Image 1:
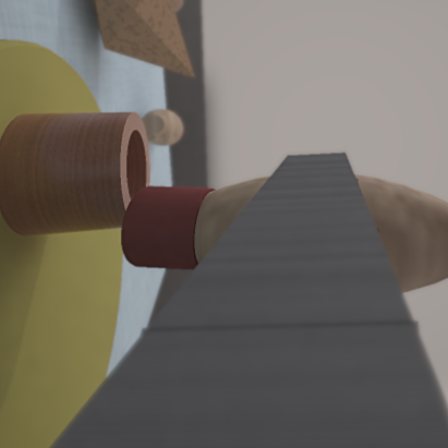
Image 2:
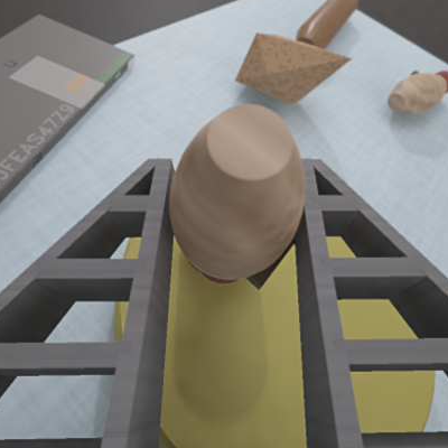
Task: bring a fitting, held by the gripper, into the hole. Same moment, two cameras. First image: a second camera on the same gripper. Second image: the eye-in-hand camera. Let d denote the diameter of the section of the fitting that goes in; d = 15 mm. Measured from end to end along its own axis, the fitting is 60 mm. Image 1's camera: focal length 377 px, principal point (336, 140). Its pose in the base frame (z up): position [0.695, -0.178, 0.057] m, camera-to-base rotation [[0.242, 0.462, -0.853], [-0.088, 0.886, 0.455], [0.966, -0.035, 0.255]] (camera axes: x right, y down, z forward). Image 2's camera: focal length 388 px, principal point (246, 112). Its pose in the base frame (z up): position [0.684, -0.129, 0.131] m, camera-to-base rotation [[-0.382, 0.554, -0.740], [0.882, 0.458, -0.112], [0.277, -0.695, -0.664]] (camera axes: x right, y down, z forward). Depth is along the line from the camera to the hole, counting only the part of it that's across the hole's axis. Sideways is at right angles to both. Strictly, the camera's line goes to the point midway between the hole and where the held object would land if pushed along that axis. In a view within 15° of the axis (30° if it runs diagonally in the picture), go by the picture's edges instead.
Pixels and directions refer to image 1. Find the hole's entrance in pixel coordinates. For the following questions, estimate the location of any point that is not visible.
(137, 168)
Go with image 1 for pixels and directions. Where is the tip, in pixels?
(143, 225)
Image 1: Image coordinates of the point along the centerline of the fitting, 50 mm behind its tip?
(408, 237)
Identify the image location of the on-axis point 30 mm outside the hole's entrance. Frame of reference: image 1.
(276, 162)
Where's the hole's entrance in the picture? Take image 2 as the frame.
(234, 208)
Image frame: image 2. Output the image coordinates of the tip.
(223, 252)
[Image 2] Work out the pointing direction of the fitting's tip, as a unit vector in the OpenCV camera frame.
[-0.10, 0.54, 0.83]
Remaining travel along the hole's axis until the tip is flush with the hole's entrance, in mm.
4 mm
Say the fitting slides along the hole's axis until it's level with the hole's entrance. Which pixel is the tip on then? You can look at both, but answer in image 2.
(220, 258)
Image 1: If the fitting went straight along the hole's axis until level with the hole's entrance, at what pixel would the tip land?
(122, 227)
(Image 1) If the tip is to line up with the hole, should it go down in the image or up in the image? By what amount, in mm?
up, 11 mm
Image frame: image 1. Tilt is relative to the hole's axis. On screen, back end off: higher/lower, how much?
Lower, 6°
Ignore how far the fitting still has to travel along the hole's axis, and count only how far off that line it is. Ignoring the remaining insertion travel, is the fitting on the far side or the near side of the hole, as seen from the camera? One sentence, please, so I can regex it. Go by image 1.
It is on the near side.
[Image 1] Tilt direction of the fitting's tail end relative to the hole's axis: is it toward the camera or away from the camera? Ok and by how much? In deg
toward, 15°
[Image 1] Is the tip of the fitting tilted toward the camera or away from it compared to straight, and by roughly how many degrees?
Away from the camera, 15°
